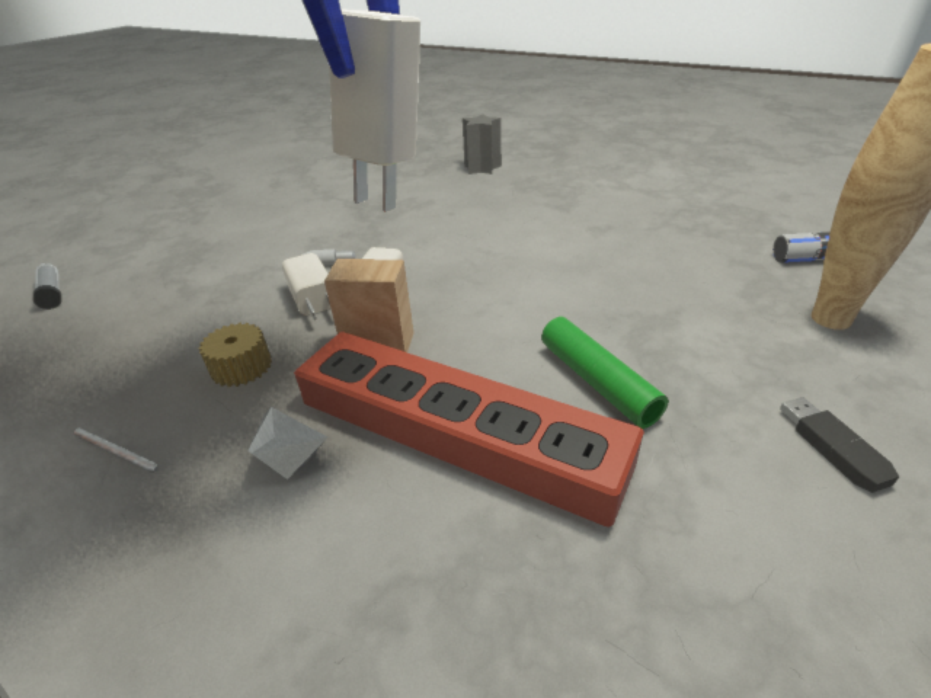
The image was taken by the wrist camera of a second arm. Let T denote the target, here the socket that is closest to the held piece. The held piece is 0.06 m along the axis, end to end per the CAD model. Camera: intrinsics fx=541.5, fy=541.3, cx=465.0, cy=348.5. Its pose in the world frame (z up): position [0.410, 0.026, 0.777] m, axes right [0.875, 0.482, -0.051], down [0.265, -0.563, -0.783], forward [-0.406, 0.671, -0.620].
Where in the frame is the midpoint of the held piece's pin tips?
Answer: (374, 206)
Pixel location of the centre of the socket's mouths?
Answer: (396, 382)
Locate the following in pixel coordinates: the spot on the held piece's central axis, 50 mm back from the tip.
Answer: (374, 51)
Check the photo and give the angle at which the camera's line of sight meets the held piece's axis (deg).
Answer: 71°
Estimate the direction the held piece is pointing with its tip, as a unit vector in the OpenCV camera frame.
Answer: [-0.09, 0.84, 0.54]
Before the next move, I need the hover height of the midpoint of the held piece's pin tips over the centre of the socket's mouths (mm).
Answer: 89 mm
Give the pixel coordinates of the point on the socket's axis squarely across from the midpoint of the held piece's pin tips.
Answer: (365, 203)
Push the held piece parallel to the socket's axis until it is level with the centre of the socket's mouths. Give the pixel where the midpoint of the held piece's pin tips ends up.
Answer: (404, 385)
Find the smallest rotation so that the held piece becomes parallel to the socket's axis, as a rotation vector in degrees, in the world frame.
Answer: [9, -4, 0]
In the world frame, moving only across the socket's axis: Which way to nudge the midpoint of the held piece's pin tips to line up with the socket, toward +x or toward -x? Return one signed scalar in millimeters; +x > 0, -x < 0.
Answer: -5
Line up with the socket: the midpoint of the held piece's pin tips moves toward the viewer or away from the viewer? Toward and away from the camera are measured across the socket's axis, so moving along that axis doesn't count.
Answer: away
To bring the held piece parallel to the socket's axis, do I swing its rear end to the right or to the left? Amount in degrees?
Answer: left, 9°
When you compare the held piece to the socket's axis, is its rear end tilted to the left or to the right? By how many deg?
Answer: right, 9°
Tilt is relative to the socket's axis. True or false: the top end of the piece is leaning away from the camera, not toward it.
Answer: True
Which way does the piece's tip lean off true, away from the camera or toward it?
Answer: Toward
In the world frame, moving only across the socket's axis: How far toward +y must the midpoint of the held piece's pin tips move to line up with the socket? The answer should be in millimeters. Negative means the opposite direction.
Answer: 0
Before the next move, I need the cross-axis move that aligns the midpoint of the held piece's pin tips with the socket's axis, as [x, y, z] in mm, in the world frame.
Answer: [-4.6, 0.2, 0.0]
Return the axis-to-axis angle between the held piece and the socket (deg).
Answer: 10°
